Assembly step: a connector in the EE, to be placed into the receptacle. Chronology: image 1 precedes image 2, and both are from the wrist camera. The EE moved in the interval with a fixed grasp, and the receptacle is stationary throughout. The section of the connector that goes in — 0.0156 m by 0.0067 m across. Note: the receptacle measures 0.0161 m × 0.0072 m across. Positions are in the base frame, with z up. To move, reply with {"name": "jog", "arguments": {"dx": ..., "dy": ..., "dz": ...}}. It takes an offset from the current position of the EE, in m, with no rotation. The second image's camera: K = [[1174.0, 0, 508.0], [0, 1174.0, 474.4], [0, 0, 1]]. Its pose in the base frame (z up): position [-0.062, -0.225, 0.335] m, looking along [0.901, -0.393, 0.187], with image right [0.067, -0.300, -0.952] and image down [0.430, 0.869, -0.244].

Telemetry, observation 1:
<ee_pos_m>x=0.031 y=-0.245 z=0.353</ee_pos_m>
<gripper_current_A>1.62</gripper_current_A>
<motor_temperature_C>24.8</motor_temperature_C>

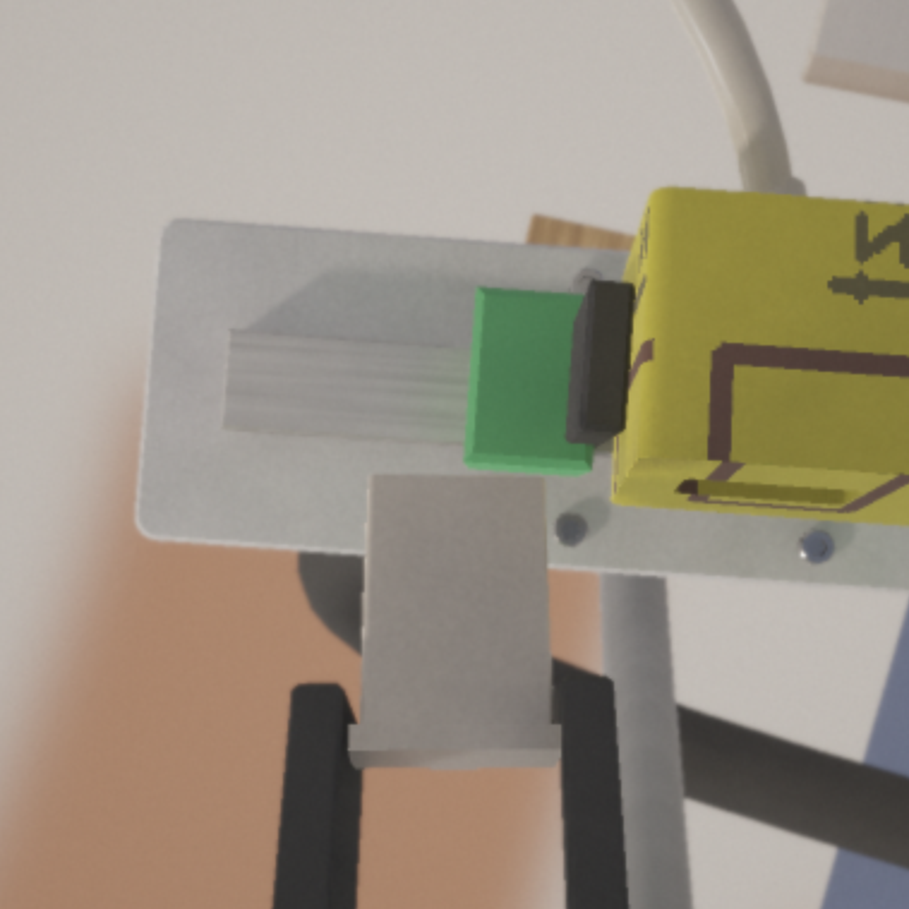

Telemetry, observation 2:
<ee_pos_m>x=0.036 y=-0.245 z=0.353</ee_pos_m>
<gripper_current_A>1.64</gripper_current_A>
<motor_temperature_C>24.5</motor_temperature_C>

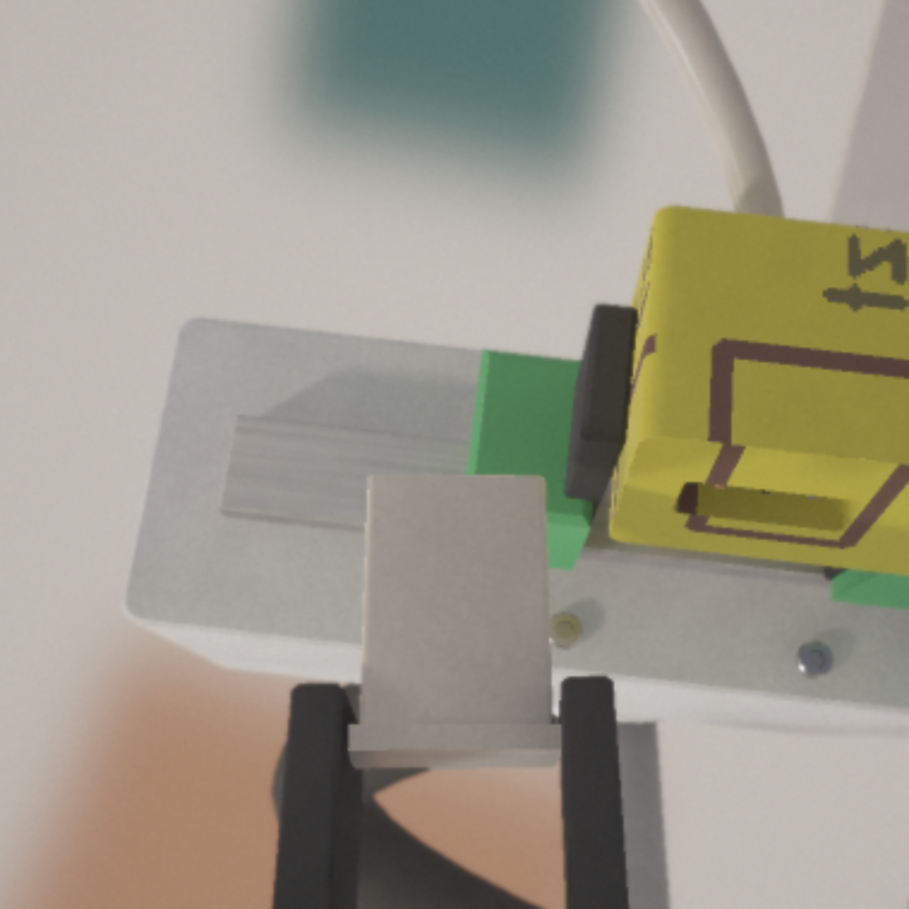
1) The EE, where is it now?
x=0.036 y=-0.245 z=0.353
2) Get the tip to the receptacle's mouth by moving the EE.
{"name": "jog", "arguments": {"dx": 0.003, "dy": -0.007, "dz": -0.027}}
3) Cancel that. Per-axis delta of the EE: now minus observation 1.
x=0.005 y=0.000 z=0.000
